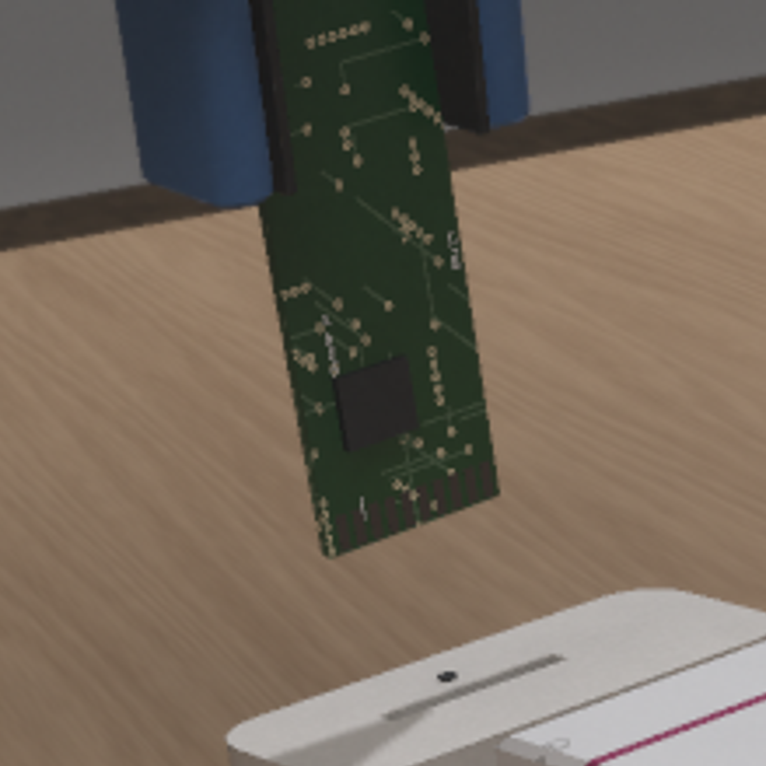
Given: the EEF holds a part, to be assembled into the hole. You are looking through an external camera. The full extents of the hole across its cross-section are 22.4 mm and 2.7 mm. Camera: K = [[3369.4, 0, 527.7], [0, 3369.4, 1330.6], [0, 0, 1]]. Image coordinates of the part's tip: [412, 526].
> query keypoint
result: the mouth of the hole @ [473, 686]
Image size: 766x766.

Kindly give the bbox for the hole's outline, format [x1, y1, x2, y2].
[378, 654, 566, 720]

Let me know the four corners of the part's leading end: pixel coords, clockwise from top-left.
[322, 557], [491, 493], [500, 496], [330, 559]

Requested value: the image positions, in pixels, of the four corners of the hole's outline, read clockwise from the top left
[378, 715], [550, 654], [566, 658], [393, 720]

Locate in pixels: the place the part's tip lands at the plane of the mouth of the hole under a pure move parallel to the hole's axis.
[430, 672]

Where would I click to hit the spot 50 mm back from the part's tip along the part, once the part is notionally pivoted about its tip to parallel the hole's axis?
[347, 6]

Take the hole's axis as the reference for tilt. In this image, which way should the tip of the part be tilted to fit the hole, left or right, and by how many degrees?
Left, 2 degrees

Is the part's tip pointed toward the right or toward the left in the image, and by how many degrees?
Toward the right, 2°

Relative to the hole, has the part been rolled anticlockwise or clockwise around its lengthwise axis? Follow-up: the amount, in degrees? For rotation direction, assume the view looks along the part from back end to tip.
Clockwise, 2°

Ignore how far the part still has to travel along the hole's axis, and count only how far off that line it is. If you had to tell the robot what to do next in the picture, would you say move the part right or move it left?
I'd say move it right.

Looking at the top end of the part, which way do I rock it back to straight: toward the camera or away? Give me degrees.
Away from the camera, 2°

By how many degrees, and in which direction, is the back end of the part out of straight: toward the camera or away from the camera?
2°, toward the camera

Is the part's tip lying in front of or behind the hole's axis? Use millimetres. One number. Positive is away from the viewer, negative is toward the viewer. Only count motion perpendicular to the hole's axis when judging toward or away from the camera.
6.3

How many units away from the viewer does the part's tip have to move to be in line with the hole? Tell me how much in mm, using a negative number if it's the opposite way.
-6.3

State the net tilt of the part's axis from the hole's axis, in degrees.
3°
